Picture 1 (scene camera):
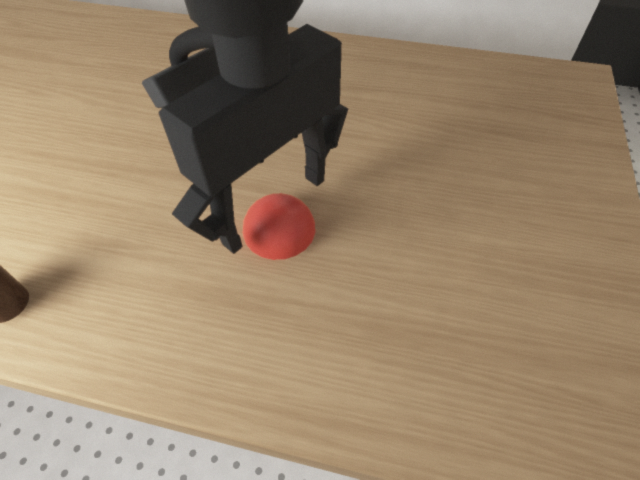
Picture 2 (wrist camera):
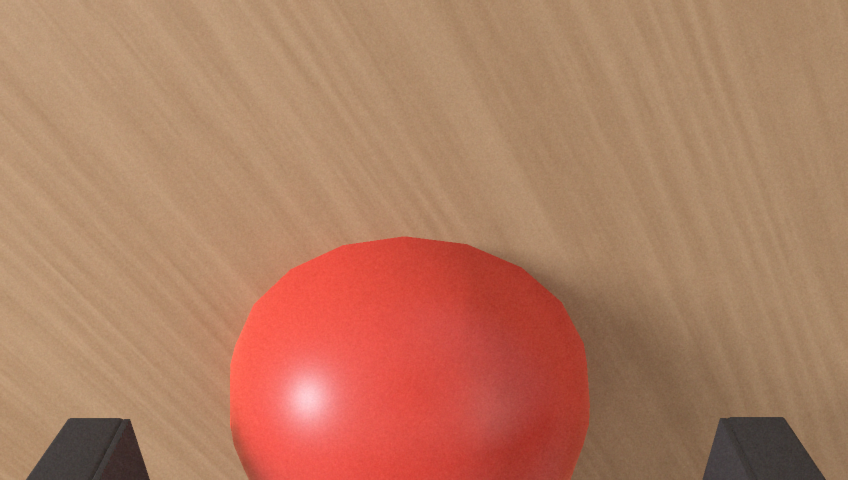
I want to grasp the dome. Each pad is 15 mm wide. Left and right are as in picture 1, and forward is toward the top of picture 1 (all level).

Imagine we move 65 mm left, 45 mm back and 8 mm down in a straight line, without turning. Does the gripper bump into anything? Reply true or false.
true
